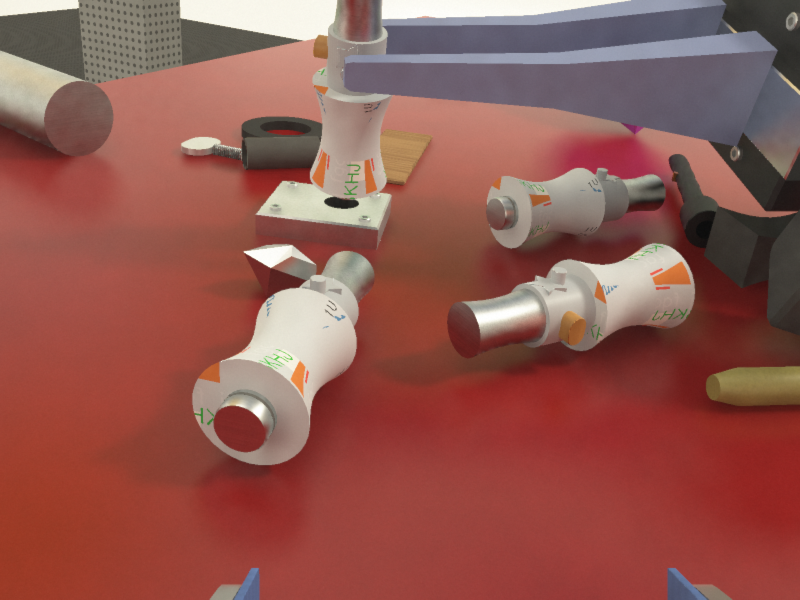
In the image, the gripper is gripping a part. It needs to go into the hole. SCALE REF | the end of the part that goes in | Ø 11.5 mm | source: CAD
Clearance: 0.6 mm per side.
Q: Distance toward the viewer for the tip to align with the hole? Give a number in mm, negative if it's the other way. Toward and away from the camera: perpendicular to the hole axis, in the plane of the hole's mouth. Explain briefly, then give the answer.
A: Tip at [347, 190], hole at [341, 202]
Gap along the axis ≈ 10.8 mm
Pushed straight in, it lands at [345, 220]
Its miss has a component of 18.0 px toward the viewer
Scale that way ≈ 1.04 px/mm
Offset = 18.0 / 1.04 = 17.3 mm
Final answer: -17.3
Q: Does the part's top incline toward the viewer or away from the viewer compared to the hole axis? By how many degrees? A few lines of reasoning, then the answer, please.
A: If it were straight, the part would be seen about 70° from end-on
It's seen about 56° from end-on
Its top leans 70 - 56 = 14° toward the viewer, so its tip points away from the viewer
Final answer: 14° toward
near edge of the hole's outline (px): [341, 208]
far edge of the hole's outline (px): [342, 196]
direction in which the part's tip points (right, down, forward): [-0.10, 0.74, 0.66]
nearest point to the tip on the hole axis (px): [343, 173]
